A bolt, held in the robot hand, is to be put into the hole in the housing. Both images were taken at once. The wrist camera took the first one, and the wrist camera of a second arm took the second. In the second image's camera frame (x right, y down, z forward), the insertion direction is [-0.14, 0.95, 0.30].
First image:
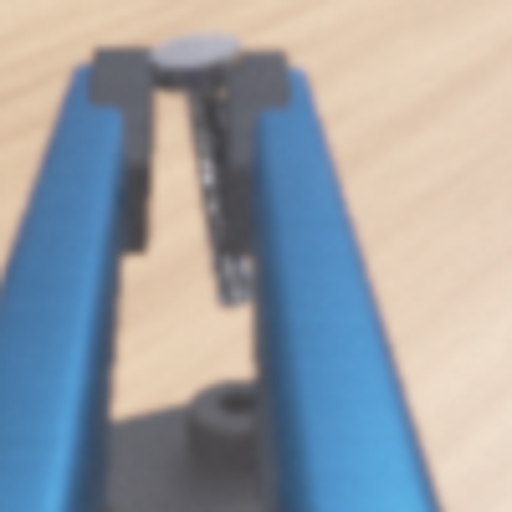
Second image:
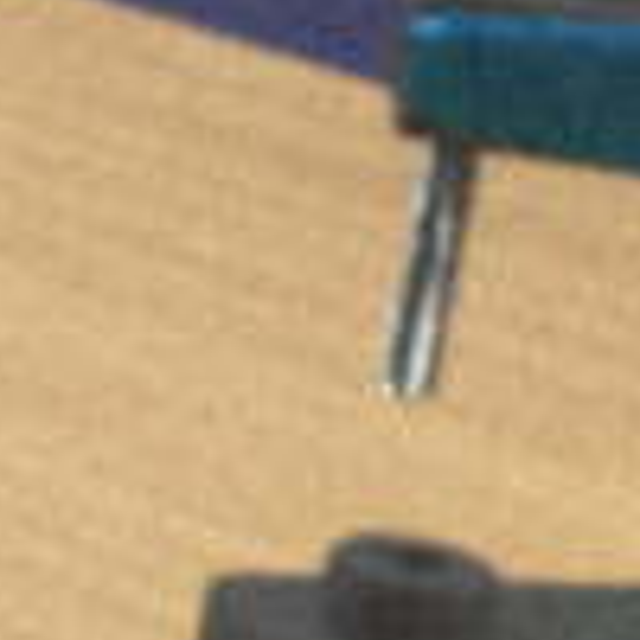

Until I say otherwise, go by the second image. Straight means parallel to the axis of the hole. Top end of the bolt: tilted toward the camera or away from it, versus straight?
Toward

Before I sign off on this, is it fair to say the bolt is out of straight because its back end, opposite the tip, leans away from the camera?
No

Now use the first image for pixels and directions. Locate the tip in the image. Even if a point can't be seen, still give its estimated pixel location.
x=233, y=301

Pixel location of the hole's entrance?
x=239, y=403

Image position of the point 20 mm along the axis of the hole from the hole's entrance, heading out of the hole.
x=235, y=239

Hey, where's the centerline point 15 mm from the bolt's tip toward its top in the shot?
x=214, y=177

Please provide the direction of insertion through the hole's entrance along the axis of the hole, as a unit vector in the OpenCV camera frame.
[0.03, 0.92, 0.39]

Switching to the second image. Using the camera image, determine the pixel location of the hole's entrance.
x=415, y=558

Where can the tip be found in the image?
x=407, y=389

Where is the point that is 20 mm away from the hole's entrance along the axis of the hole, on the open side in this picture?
x=471, y=264

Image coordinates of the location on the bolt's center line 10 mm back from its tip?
x=435, y=245

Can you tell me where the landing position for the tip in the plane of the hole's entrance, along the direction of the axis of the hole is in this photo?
x=376, y=553

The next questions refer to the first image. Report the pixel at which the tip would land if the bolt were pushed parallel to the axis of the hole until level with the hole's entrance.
x=235, y=391

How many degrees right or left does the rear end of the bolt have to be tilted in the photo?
6.7° right.

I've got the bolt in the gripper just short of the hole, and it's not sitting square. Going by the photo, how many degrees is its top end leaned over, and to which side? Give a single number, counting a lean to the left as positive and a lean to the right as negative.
6.7°

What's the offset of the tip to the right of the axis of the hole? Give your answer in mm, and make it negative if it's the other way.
-0.3

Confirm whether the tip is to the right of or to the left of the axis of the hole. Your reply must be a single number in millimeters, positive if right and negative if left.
-0.3
